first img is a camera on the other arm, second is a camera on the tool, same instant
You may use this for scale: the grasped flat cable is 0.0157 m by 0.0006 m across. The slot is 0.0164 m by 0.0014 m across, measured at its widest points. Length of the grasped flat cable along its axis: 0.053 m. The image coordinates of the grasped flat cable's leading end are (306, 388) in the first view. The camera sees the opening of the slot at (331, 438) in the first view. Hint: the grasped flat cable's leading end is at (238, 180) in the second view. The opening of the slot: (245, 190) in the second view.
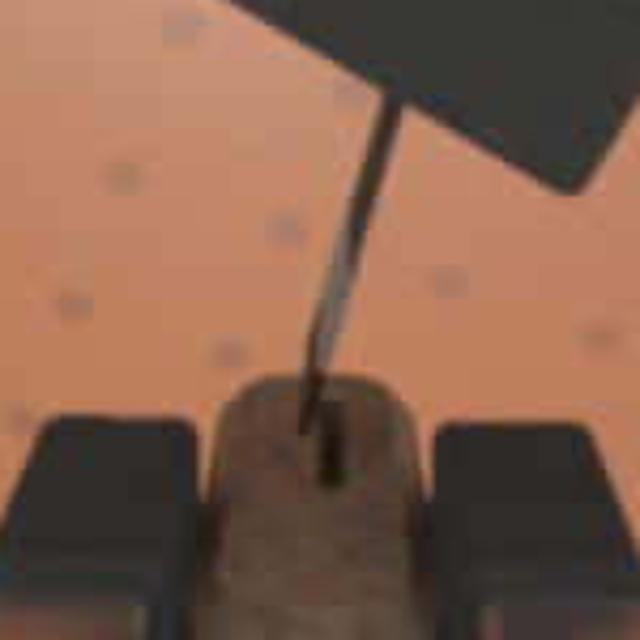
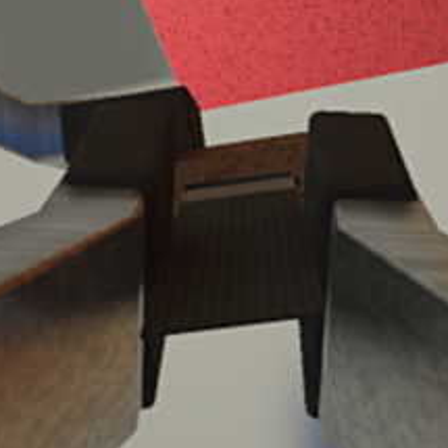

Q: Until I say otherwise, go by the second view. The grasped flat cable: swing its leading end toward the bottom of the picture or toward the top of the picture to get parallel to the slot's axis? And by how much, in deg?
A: 15 degrees down

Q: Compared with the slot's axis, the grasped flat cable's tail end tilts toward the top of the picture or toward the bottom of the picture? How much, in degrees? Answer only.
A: 15 degrees down

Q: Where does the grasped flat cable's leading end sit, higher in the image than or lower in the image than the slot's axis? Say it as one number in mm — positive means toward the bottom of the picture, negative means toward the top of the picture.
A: -1.4

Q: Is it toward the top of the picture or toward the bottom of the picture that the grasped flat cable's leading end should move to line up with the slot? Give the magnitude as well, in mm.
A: 1.4 mm down

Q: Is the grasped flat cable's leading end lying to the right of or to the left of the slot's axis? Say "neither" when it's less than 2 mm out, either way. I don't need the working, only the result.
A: neither

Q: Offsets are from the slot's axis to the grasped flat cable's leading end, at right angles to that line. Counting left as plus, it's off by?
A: 1.0 mm

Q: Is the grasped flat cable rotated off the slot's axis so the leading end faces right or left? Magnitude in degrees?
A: 1 degree right

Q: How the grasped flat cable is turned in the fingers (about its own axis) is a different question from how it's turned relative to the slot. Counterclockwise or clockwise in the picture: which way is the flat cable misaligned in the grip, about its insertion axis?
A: counterclockwise

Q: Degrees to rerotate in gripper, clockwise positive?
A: +10°
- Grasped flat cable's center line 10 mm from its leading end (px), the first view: (353, 232)
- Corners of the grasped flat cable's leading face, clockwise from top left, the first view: (306, 344), (315, 346), (307, 438), (296, 435)
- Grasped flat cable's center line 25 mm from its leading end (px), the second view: (236, 229)
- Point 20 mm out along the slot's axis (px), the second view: (246, 185)
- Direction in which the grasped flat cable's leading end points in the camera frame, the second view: [0.03, -0.06, 1.00]
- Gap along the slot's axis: 3.4 mm
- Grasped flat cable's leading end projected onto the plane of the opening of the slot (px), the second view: (238, 181)
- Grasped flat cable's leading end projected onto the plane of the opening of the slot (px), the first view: (306, 442)
